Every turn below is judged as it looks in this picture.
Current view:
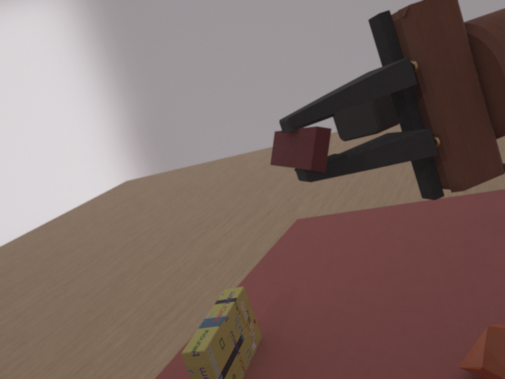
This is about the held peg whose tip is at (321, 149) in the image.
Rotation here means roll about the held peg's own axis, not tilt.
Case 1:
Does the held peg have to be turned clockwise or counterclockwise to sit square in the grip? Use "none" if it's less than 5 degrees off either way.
Counterclockwise
